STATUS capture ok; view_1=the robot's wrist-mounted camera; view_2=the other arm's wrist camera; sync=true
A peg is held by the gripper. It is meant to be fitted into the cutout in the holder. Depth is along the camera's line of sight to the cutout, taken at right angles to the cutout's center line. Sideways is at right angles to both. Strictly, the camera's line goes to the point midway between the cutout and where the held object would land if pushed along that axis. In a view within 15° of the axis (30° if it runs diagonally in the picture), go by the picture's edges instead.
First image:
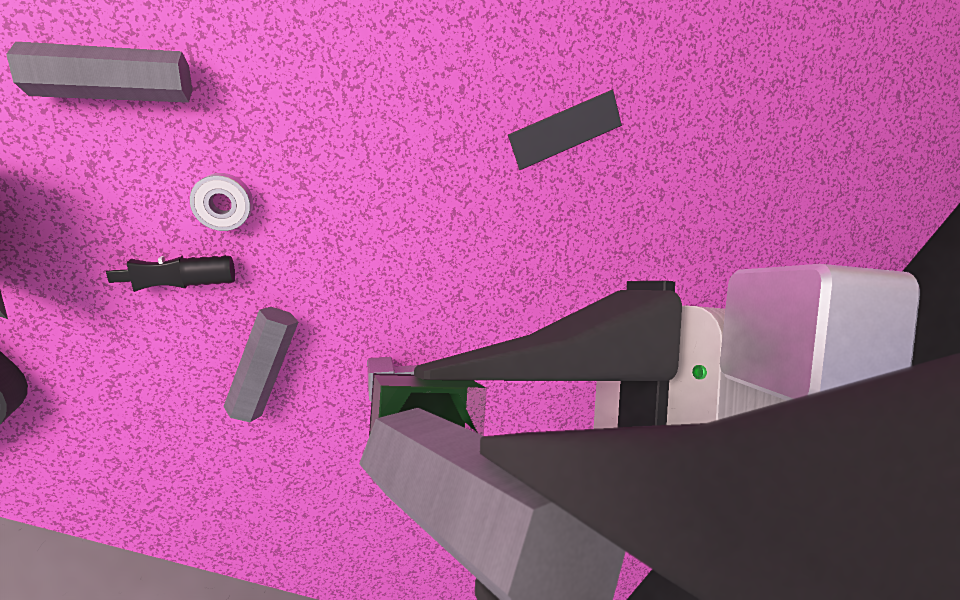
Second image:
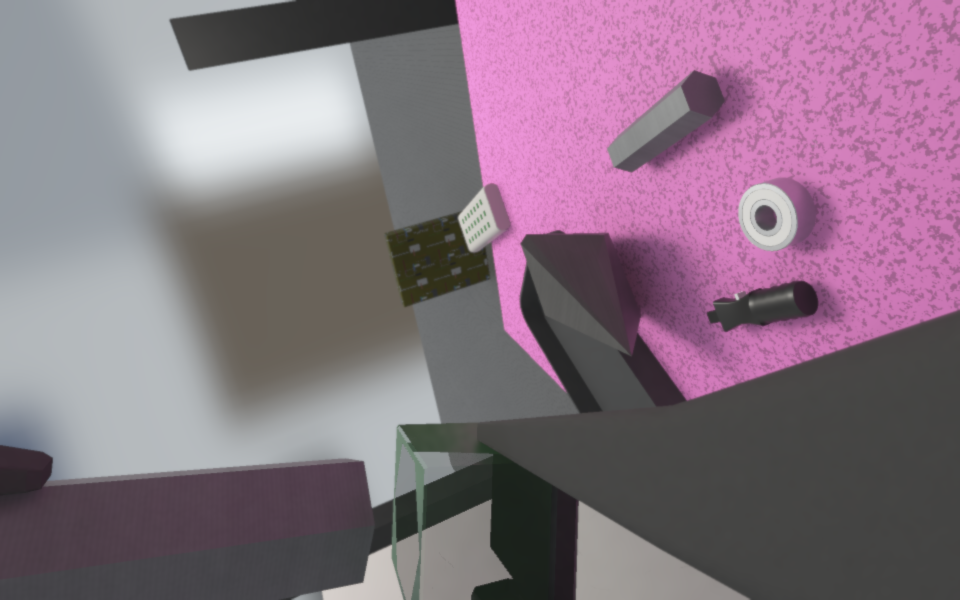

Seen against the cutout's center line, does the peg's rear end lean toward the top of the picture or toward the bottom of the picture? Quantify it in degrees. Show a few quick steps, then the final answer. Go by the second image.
Tip at (353, 516)
30 mm back along its center line: (150, 543)
If it were straight, that would be at (157, 530)
The difference has a component of 12.3 px toward the bottom of the picture
At about 7.32 px/mm, that's 12.3 / 7.32 = 1.7 mm
Its rear end leans asin(1.7 / 30) = 3° that way, so its tip points toward the top of the picture
=> 3 degrees down
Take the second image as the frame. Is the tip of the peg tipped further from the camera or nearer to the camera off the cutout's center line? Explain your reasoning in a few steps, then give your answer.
If it were straight, the peg would be seen about 86° from end-on
It's seen about 73° from end-on
Its rear end leans 86 - 73 = 13° nearer to the camera, so its tip points further from the camera
=> further
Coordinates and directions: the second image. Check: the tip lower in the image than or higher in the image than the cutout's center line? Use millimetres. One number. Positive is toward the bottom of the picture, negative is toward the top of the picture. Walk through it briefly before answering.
Tip at (353, 516), cutout at (405, 520)
Gap along the axis ≈ 7.6 mm
Pushed straight in, it lands at (397, 512)
Its miss has a component of 8.0 px toward the top of the picture
Scale that way ≈ 6.36 px/mm
Offset = 8.0 / 6.36 = 1.3 mm
=> -1.3
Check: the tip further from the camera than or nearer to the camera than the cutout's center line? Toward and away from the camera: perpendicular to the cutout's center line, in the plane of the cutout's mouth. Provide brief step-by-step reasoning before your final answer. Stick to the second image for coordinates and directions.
The second image: tip at (353, 516), cutout at (405, 520)
The first image: tip at (402, 450), cutout at (432, 434)
Let g be the gap along the axis, d the offset away from the second image's camera, and s the offset downward in the second image
s ≈ -1.3 mm
In the second image it looks 8.9 mm out along the axis: 0.99 g + 0.16 d = 8.9
In the first image it looks -7.9 mm across the axis (right is positive): -0.94 d - 0.33 s = -7.9
Solving: g = 7.6 mm, d = 8.9 mm
=> further
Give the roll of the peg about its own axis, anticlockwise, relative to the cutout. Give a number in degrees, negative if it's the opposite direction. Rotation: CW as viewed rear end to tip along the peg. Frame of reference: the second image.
12
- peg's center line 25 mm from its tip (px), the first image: (448, 480)
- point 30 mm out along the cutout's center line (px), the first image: (460, 471)
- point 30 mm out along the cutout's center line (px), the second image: (199, 536)
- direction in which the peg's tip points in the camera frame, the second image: [0.86, 0.08, 0.50]
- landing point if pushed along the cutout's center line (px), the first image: (398, 442)
